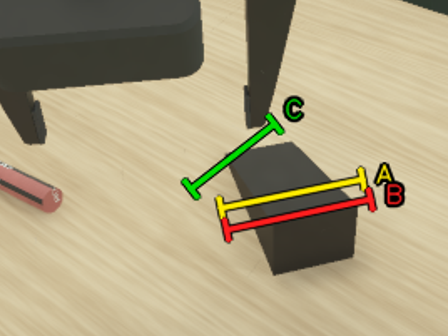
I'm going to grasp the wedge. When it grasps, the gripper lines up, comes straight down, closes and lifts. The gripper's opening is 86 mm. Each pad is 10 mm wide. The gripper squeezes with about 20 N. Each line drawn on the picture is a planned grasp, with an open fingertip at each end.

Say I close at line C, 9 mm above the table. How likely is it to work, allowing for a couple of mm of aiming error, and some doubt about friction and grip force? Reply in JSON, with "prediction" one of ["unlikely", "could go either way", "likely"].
{"prediction": "unlikely"}
